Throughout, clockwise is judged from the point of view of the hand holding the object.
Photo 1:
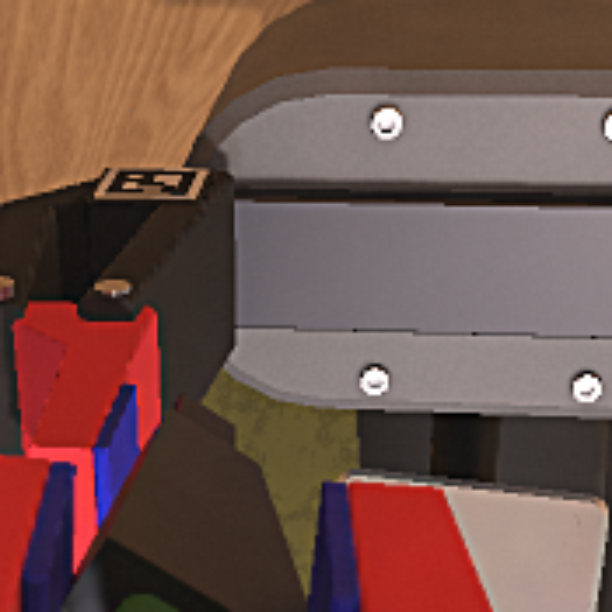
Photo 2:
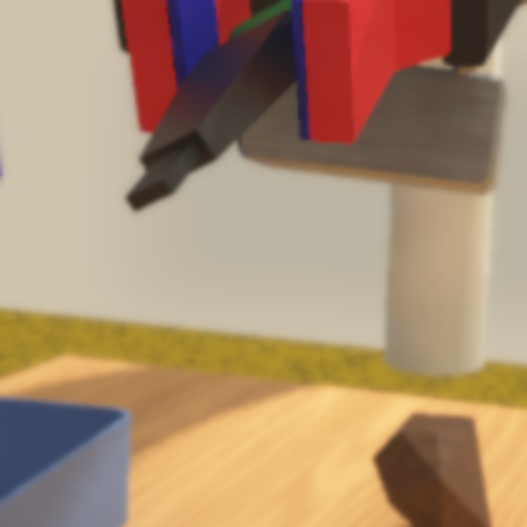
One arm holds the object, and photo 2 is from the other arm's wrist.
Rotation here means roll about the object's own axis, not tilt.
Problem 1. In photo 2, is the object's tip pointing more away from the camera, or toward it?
toward
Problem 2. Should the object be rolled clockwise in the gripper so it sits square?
no
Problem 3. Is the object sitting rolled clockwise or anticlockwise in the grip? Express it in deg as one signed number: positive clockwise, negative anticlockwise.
29
